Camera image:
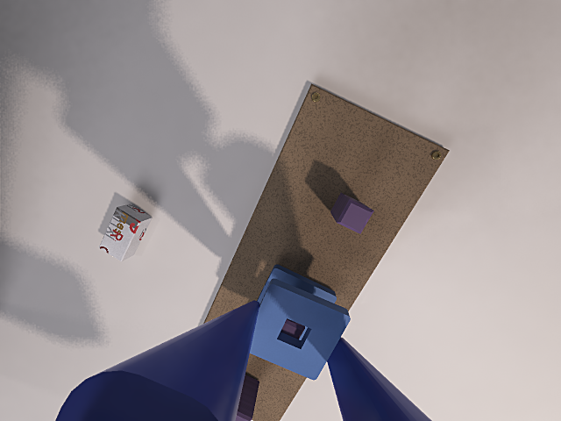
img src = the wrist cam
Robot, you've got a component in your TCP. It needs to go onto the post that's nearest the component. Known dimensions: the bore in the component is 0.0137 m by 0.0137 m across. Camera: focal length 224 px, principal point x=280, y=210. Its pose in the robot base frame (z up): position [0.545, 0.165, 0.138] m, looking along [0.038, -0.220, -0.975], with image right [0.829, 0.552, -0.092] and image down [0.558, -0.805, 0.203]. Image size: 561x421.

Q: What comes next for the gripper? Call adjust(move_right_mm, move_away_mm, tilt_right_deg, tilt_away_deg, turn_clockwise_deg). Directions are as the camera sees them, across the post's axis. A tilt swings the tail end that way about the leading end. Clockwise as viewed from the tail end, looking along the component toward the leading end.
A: adjust(-2.5, 5.6, 0, 0, 3)

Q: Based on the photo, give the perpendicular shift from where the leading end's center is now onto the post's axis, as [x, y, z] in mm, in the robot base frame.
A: [0.8, -6.1, 0.0]

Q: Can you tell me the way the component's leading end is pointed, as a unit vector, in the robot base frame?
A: [0.00, 0.01, -1.00]

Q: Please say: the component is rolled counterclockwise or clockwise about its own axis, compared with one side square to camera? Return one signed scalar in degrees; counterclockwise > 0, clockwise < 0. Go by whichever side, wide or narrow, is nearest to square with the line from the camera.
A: -21

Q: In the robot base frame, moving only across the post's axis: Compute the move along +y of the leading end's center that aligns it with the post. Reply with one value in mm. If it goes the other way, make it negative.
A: -6.1

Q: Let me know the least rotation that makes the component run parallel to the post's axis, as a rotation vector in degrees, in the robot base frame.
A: [0, 0, 0]

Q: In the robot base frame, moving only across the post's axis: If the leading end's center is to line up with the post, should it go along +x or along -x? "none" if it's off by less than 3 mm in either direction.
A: none
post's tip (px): x=289, y=333
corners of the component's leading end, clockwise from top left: x=272, y=276, x=349, y=309, x=314, y=371, x=243, y=340
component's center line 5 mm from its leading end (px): x=294, y=332
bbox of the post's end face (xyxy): [276, 322, 302, 345]
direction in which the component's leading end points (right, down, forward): [0.09, -0.21, 0.97]

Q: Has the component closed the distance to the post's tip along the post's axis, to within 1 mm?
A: yes
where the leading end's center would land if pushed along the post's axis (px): x=294, y=325
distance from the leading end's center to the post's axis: 6.1 mm
